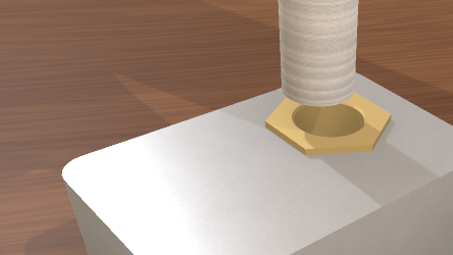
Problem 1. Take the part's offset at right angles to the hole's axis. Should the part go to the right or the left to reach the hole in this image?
The right
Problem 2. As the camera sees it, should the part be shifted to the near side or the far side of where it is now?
the far side
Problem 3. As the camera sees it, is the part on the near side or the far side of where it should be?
the near side
